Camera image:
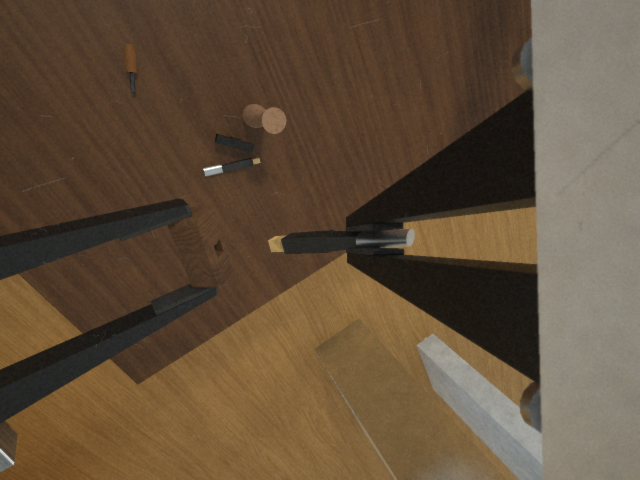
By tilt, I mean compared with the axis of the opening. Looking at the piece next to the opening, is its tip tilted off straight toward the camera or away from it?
Its tip is tilted off away from the camera.
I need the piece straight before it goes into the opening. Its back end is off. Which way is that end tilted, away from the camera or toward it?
Toward the camera.
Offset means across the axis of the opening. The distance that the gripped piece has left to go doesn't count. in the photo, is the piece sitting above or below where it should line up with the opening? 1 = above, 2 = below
1
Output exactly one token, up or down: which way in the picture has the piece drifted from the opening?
up
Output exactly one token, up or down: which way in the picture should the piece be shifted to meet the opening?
down
